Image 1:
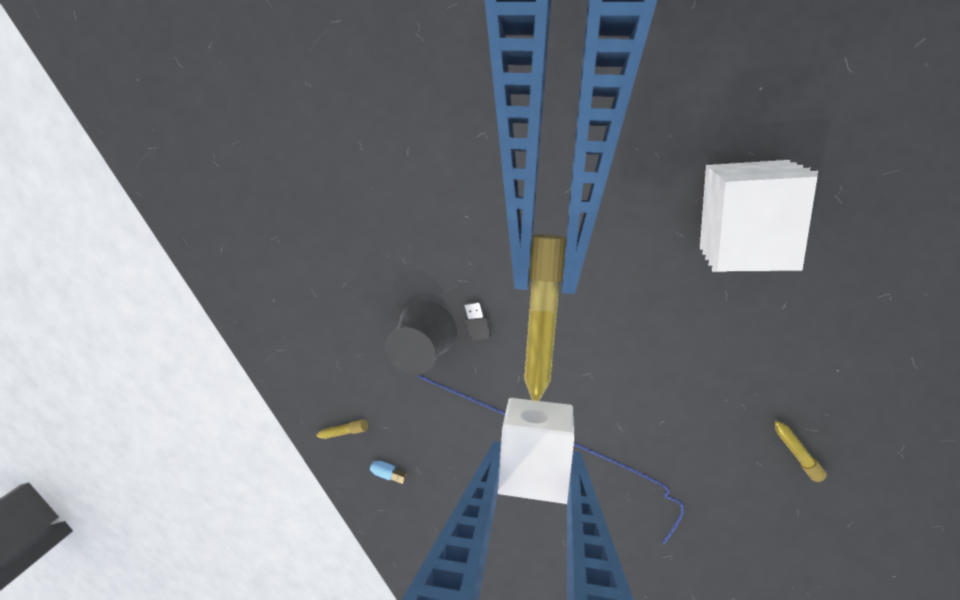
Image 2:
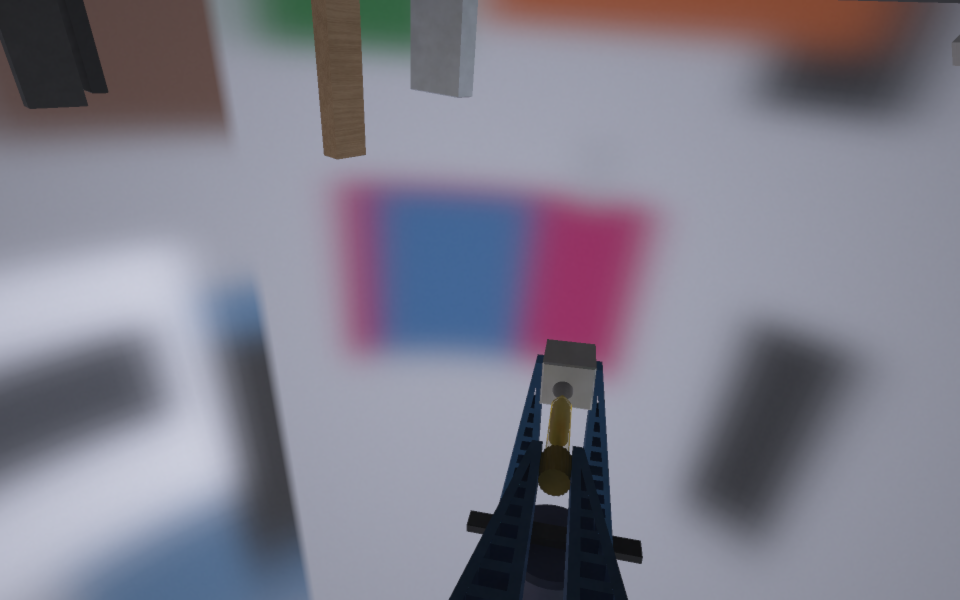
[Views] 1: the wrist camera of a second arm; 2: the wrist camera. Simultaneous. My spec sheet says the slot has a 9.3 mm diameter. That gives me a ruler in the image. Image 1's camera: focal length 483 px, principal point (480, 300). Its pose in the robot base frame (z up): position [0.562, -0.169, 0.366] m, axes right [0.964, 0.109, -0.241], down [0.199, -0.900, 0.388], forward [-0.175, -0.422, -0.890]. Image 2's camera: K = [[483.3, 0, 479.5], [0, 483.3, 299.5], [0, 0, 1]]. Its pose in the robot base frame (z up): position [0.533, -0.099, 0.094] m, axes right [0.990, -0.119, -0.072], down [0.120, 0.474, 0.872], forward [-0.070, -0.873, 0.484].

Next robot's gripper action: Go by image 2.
It's lined up and straight, so slide it straight in.
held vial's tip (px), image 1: (535, 400)
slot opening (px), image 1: (534, 416)
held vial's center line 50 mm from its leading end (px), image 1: (547, 254)
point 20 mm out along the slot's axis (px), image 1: (538, 361)
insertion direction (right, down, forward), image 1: [-0.05, 0.96, 0.26]
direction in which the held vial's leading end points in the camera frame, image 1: [-0.05, 0.96, 0.26]
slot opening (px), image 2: (562, 390)
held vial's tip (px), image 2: (562, 397)
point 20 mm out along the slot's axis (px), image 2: (560, 414)
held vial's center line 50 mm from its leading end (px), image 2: (555, 471)
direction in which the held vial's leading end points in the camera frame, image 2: [0.21, -0.32, 0.93]
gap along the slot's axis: 5.8 mm
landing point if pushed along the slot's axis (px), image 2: (562, 390)
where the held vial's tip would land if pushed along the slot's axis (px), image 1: (534, 416)
